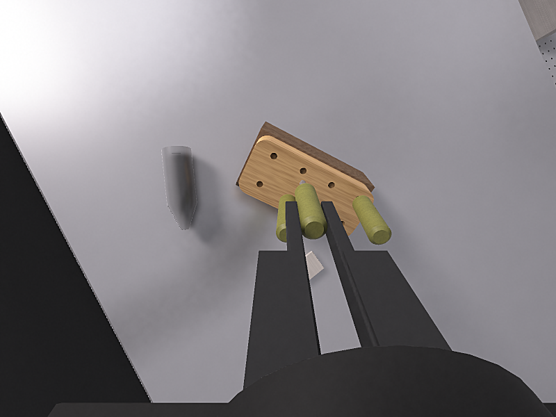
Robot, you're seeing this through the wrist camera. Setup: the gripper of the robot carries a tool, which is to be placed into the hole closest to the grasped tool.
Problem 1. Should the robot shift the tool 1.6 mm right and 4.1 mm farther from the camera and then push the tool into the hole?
No. That move goes the wrong way. Swing the tool's tail end 2° left, pivoting on its tip. Shift the tool 1.6 mm right and 4.1 mm closer to the camera. Then guide it straight in.

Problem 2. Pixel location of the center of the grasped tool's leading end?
[302, 180]

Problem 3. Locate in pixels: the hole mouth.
[303, 170]

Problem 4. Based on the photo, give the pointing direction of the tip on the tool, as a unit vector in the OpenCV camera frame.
[0.00, -0.42, 0.91]

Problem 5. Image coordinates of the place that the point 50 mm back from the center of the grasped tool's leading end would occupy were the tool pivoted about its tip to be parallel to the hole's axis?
[305, 211]

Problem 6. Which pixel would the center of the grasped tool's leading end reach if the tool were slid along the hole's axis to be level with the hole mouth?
[301, 176]
